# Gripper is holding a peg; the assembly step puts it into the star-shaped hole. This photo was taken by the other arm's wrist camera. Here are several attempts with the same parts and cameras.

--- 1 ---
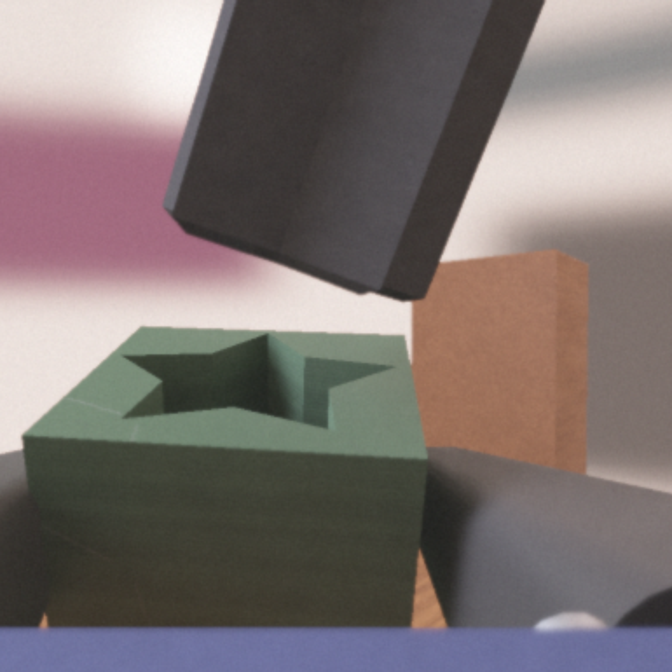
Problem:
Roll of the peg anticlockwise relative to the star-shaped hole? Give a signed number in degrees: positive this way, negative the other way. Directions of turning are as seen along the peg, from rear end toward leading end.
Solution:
-1
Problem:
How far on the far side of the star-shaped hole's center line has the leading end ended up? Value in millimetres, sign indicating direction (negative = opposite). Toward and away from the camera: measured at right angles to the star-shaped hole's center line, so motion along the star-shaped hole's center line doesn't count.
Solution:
-2
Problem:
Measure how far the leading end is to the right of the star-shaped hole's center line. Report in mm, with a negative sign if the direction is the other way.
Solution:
4
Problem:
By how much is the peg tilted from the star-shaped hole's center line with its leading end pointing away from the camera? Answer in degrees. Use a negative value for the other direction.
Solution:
-7
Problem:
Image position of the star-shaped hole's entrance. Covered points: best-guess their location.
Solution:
(248, 375)

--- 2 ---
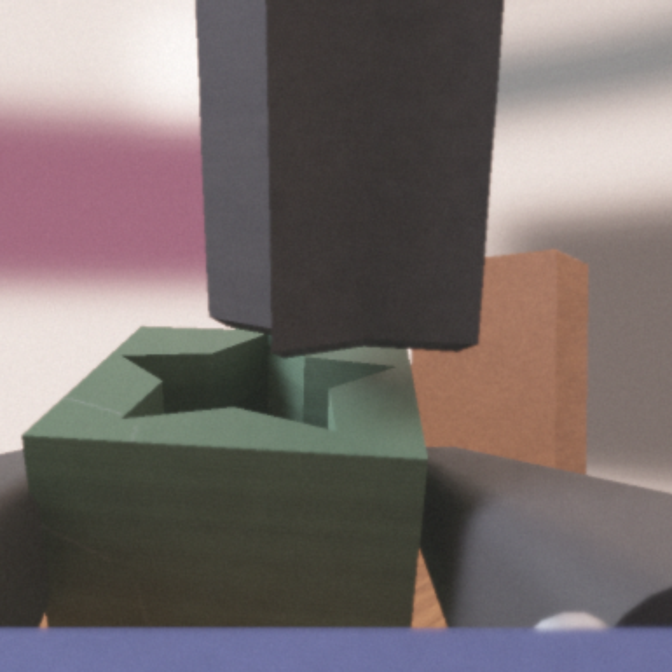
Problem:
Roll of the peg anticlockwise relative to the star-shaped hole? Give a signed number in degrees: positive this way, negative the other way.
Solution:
11
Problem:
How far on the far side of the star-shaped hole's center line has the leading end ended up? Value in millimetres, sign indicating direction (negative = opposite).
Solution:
0
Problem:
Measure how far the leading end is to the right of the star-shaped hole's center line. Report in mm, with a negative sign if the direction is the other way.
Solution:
12
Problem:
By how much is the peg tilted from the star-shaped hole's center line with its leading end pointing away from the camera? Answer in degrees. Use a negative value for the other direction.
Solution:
-4
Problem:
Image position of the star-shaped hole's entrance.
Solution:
(248, 375)

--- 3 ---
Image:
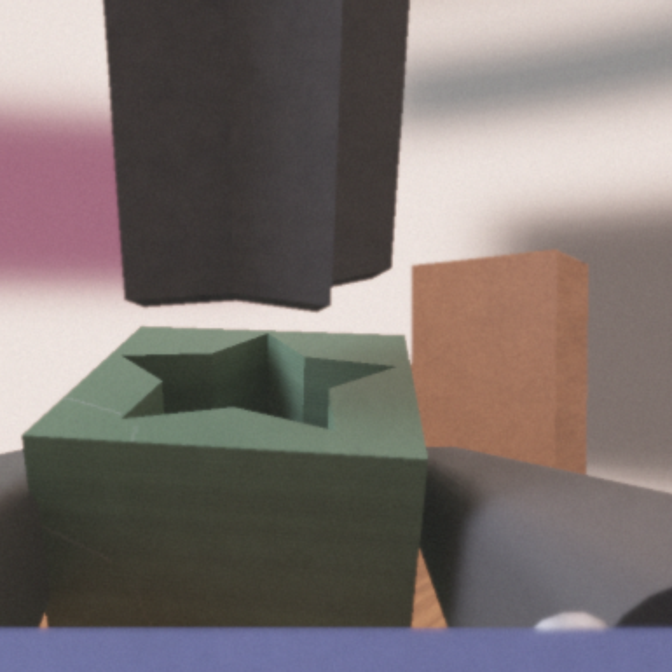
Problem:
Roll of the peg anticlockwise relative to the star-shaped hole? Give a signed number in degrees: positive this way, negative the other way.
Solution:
0
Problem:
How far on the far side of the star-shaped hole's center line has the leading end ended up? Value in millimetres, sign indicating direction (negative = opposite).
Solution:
0
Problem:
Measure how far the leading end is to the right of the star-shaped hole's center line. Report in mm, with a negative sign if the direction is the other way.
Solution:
0
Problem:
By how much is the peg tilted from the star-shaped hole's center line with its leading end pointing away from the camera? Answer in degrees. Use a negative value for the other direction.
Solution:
0
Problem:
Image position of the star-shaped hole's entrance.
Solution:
(248, 375)

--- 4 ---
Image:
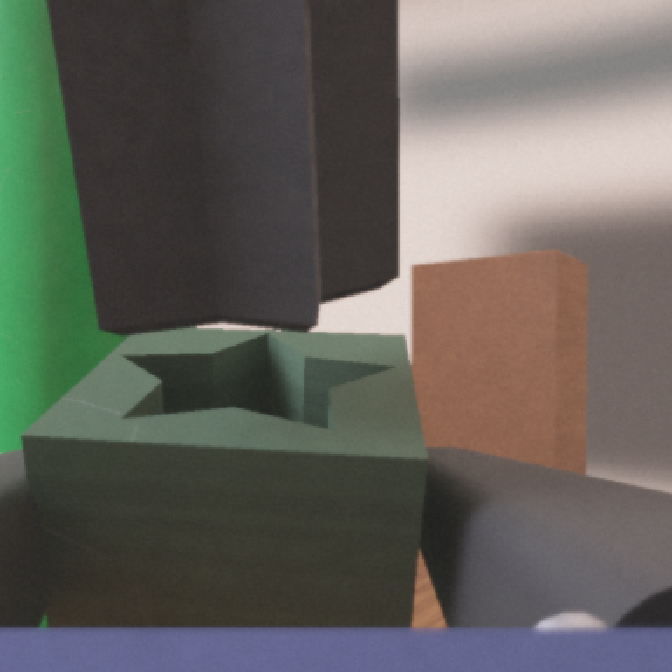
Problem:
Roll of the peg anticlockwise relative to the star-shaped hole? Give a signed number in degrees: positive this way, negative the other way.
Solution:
-4
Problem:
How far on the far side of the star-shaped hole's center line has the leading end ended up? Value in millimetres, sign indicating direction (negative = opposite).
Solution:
-6
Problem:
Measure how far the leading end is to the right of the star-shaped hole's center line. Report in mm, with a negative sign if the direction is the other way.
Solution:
-1
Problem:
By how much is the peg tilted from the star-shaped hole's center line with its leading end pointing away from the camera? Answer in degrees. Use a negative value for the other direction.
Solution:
-1
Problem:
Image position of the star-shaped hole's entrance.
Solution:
(248, 375)

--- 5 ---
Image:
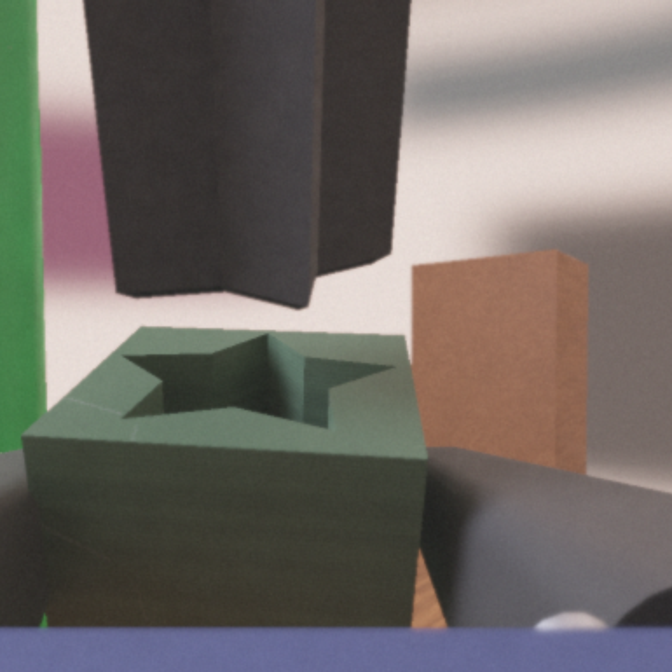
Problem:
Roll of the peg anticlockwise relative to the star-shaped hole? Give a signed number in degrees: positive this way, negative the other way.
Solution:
-6
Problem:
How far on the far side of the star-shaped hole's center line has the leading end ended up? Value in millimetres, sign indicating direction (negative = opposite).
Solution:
2
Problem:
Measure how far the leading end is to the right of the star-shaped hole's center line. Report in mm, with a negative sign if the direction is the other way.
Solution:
0
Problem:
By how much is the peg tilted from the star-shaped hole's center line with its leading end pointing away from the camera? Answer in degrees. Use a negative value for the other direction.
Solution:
7
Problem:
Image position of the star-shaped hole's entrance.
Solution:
(248, 375)

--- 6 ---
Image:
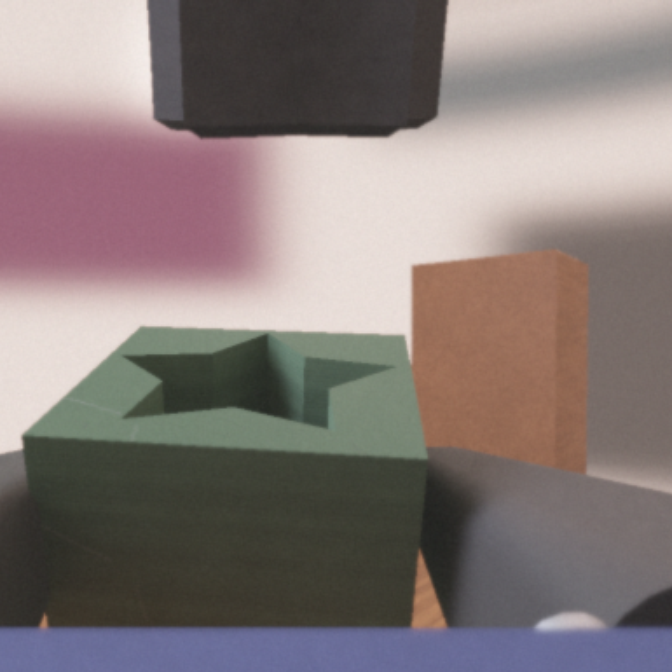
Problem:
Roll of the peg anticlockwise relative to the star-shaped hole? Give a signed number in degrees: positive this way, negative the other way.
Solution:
6
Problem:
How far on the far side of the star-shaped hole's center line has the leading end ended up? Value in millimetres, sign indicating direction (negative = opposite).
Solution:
3
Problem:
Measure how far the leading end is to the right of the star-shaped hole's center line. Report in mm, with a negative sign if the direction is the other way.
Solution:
5
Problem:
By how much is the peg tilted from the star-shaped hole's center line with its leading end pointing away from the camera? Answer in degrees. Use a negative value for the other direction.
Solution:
2
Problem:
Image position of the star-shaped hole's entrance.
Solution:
(248, 375)

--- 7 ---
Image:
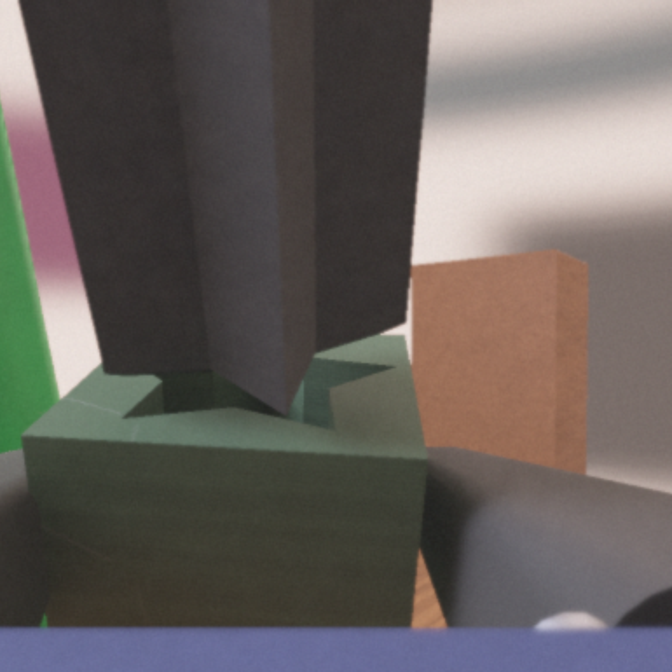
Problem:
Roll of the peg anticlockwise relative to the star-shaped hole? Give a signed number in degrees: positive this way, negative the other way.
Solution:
-16
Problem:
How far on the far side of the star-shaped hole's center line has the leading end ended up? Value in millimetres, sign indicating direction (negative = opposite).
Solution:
-4
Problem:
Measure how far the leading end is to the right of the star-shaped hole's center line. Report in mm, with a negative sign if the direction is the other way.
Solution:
0
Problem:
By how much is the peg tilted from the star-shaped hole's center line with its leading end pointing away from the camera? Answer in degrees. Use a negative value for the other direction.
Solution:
16
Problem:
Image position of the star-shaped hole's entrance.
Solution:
(248, 375)

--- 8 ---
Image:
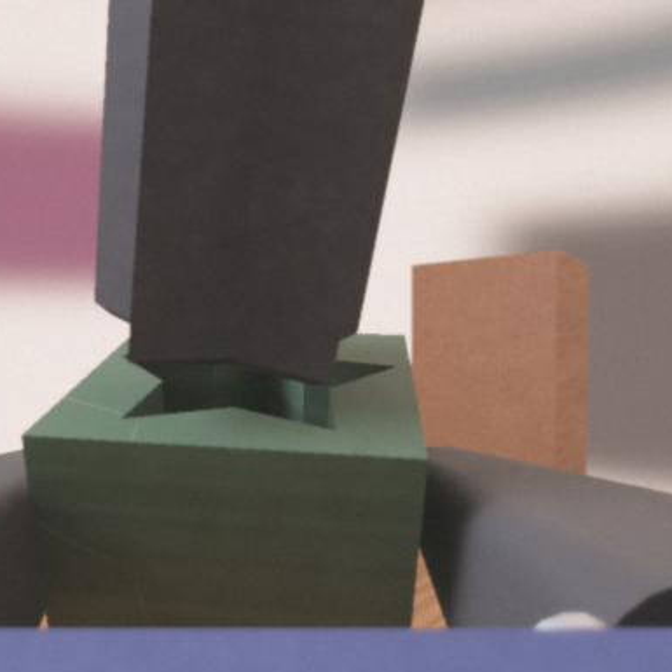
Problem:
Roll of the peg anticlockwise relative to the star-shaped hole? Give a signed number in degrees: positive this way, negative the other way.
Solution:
11
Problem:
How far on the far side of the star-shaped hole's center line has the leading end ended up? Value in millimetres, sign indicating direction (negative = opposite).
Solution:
-1
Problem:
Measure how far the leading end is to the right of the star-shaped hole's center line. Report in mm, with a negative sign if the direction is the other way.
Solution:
-2
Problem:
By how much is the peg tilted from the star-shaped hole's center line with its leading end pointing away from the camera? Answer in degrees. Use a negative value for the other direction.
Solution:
2
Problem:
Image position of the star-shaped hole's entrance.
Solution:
(248, 375)
